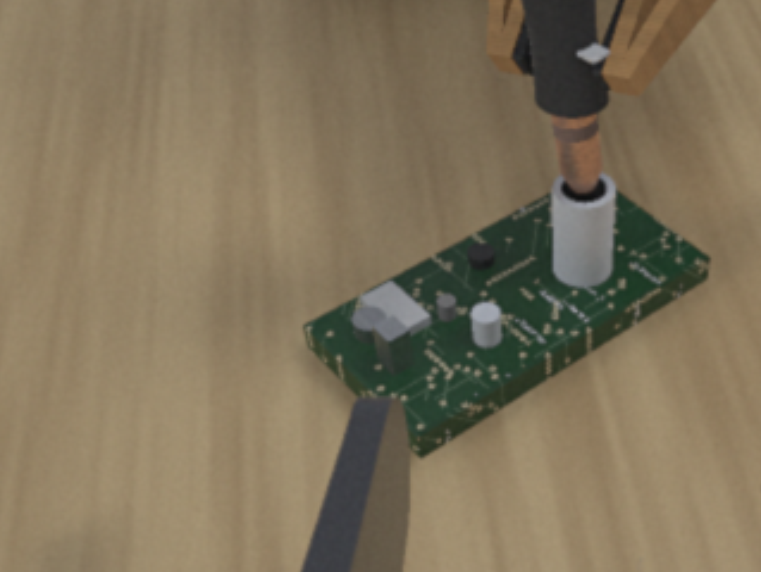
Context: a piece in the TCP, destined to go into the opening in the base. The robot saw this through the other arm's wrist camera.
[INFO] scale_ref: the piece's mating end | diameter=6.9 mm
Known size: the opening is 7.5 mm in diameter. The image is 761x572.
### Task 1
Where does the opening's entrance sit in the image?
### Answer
(584, 188)
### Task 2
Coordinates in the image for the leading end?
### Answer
(583, 186)
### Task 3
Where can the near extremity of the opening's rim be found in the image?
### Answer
(583, 203)
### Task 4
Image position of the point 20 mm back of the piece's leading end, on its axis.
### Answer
(567, 70)
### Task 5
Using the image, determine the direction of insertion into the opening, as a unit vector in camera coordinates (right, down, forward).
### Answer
[-0.03, 0.61, 0.79]
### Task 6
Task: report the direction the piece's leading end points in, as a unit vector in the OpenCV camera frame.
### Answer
[0.11, 0.65, 0.75]
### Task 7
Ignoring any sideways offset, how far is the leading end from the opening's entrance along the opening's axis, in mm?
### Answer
0.4 mm
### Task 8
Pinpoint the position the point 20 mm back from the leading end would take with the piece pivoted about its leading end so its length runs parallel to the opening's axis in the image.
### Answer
(585, 74)
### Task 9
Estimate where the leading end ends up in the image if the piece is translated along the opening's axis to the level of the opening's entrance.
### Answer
(583, 188)
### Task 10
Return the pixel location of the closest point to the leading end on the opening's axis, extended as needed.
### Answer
(584, 186)
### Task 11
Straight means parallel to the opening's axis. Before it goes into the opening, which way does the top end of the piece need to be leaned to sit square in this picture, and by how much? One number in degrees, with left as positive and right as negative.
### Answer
-8°
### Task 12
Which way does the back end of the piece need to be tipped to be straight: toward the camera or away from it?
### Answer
The back end needs to be tipped toward the camera.
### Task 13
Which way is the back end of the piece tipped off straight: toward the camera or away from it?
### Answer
The back end is tipped away from the camera.
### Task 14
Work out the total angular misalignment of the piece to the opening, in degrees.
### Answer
8
